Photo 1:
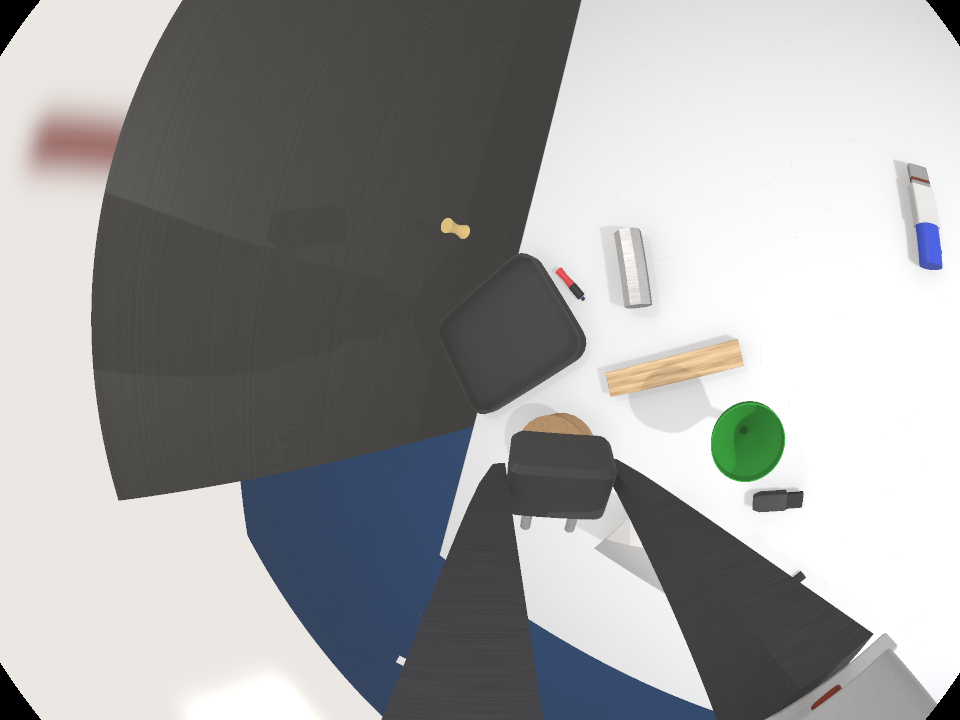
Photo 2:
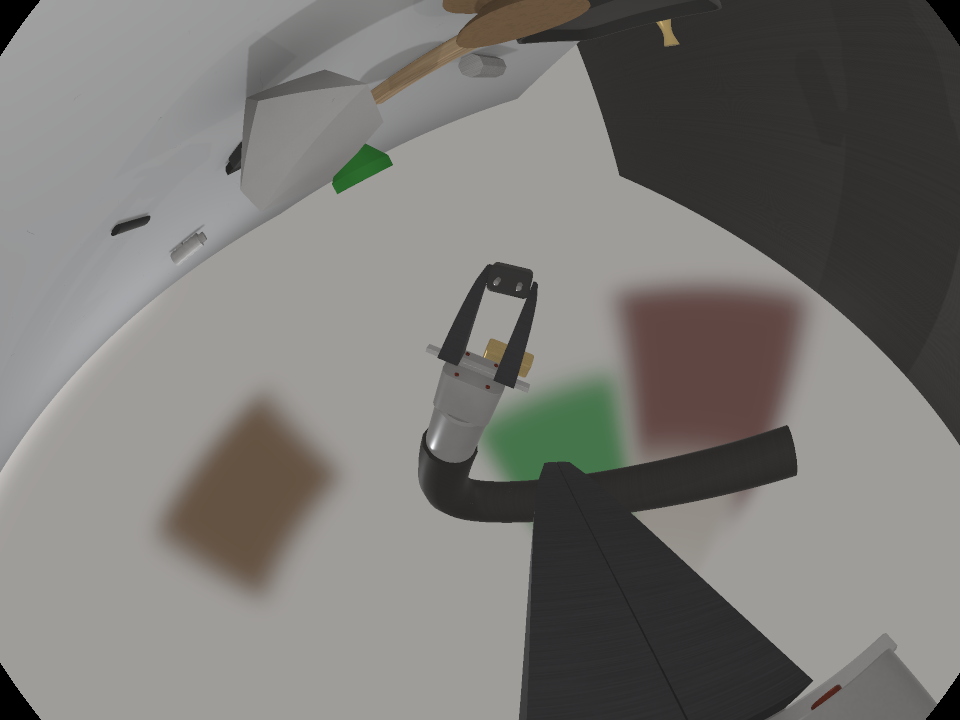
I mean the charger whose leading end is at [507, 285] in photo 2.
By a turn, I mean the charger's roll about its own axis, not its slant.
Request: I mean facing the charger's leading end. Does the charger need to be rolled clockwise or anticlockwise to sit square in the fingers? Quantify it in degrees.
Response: Clockwise, 8°
